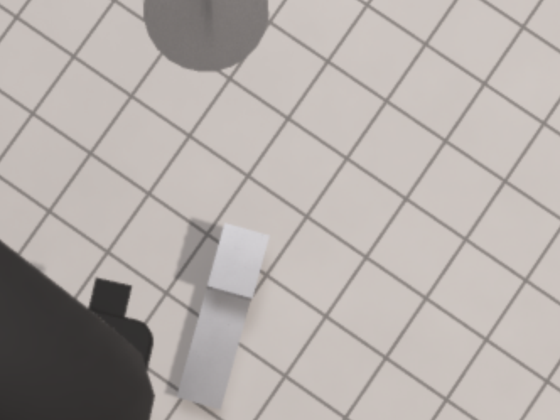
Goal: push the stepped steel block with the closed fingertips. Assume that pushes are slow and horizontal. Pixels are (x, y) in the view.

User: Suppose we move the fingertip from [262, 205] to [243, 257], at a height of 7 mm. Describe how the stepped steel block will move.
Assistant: It slides along with almost no turn.
